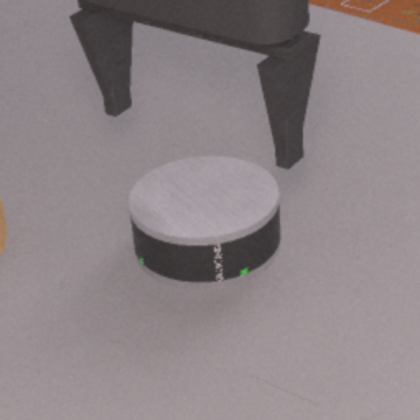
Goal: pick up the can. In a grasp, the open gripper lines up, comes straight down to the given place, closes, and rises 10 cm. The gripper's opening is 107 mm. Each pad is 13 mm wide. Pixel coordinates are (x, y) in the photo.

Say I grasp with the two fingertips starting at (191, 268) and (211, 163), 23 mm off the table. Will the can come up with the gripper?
Yes
